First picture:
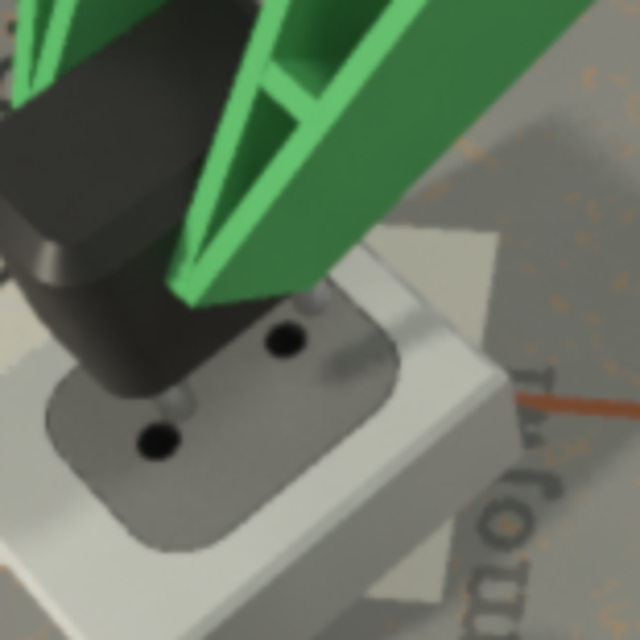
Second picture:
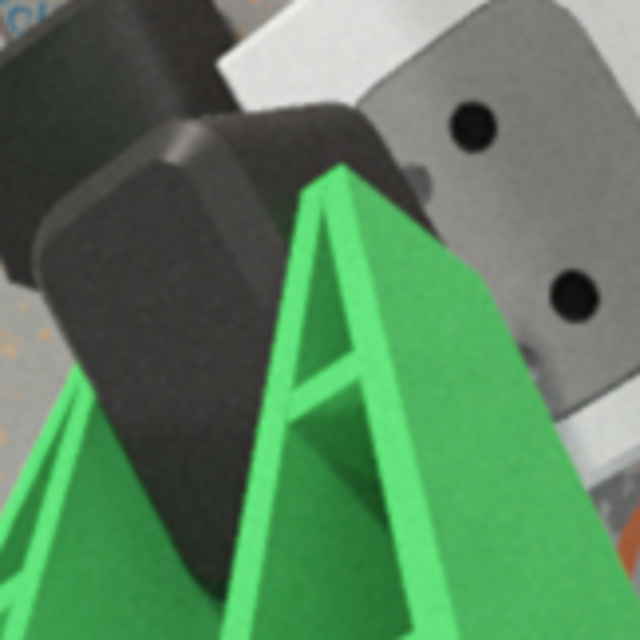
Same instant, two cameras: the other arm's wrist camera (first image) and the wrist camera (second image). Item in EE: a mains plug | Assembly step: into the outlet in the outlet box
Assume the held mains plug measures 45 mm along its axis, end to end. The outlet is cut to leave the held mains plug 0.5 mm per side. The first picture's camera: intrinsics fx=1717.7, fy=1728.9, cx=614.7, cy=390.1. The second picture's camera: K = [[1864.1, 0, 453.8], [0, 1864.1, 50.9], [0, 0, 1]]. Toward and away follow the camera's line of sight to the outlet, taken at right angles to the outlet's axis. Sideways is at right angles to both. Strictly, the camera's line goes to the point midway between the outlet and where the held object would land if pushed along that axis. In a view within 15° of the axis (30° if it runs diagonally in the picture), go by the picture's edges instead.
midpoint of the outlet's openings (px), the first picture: [223, 389]
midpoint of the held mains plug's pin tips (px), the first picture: [246, 354]
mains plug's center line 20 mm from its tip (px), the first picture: [203, 258]
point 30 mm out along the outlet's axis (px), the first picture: [155, 251]
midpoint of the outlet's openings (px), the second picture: [523, 210]
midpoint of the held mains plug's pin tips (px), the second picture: [466, 273]
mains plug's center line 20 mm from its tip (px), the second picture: [360, 311]
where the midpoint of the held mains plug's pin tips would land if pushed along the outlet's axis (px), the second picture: [509, 258]
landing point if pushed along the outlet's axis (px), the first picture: [264, 393]

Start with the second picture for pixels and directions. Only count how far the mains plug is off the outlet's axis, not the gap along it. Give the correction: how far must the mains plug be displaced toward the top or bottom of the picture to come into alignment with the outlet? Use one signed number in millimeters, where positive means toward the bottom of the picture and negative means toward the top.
-4 mm

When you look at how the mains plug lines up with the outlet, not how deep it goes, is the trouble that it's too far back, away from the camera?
Yes

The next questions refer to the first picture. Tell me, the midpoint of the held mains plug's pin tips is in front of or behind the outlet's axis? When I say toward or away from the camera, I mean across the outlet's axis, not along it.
in front

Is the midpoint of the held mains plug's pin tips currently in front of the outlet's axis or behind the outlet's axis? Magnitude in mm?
3 mm in front

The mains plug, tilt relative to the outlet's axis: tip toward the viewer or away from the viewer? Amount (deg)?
0 degrees
